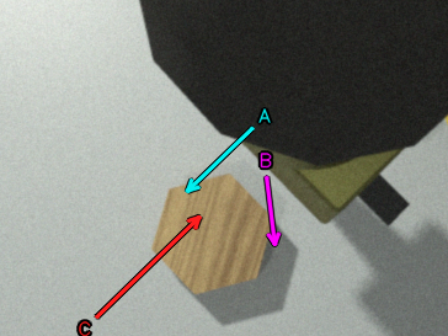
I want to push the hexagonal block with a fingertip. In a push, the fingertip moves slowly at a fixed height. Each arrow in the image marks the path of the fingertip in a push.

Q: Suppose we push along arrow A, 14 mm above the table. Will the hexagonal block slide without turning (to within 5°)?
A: No.
